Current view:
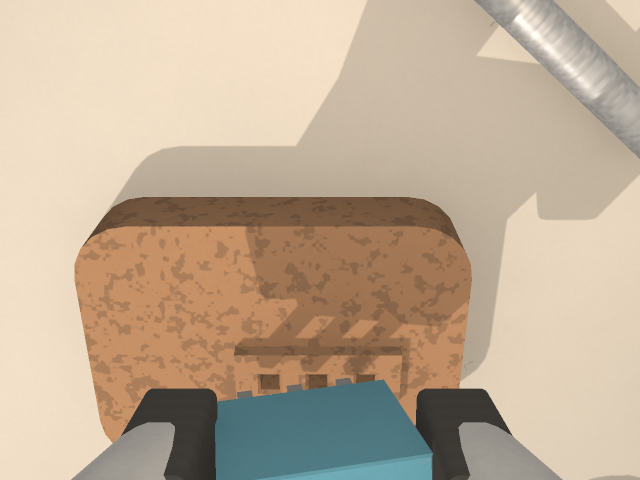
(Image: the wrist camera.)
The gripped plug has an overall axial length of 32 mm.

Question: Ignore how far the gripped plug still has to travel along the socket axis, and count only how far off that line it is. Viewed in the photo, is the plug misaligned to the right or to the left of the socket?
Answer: Left
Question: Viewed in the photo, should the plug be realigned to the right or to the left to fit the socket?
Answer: Right
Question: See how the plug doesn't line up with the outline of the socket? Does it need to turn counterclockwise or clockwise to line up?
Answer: clockwise
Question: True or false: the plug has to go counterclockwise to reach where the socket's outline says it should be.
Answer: False.
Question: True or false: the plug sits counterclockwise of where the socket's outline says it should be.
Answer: True.
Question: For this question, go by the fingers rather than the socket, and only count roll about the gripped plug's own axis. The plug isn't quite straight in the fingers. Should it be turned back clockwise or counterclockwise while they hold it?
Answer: It should be turned back clockwise, 4 degrees.
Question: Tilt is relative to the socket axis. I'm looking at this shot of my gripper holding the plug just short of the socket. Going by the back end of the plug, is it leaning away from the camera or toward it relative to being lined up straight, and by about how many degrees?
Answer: Toward the camera, 16°
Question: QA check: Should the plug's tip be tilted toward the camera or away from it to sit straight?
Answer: The tip should be tilted 16° toward the camera.
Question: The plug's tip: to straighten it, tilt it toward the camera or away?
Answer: Toward, by 16°.
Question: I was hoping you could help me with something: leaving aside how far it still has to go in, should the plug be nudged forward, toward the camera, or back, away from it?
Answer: back
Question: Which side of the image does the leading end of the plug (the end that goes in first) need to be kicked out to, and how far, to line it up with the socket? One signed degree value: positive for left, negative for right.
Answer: -9°
